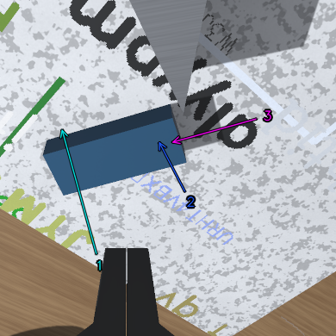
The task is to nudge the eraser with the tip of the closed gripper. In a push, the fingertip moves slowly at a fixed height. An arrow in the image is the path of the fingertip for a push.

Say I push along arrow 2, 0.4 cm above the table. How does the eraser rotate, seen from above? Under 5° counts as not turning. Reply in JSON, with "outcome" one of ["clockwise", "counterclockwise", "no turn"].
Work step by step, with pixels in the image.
The push goes from (184, 191) to (159, 142).
In the image, it goes mostly up.
The center of mass is at (115, 151).
The push's line passes right of the center of mass.
Pushing up, right of the center of mass, turns it counterclockwise.
Answer: {"outcome": "counterclockwise"}
